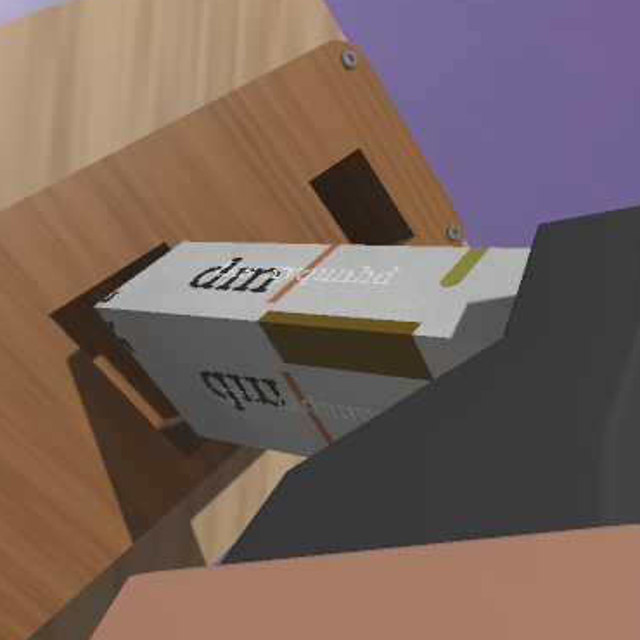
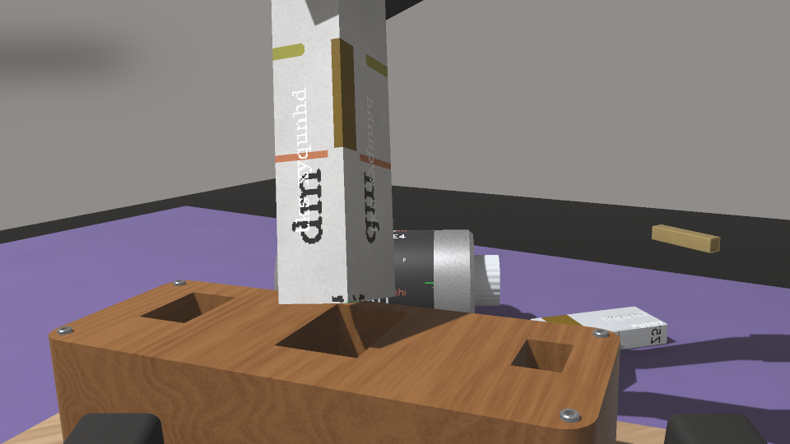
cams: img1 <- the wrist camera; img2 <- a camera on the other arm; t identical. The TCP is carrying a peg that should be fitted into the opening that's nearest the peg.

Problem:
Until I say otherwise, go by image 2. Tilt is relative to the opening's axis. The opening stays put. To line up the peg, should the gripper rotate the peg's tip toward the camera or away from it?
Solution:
Rotate the tip 15.8° away from the camera.
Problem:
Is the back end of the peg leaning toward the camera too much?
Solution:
No
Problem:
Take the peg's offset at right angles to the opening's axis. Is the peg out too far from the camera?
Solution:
No
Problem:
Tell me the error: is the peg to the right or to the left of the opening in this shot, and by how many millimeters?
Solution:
To the left, 1.3 millimeters
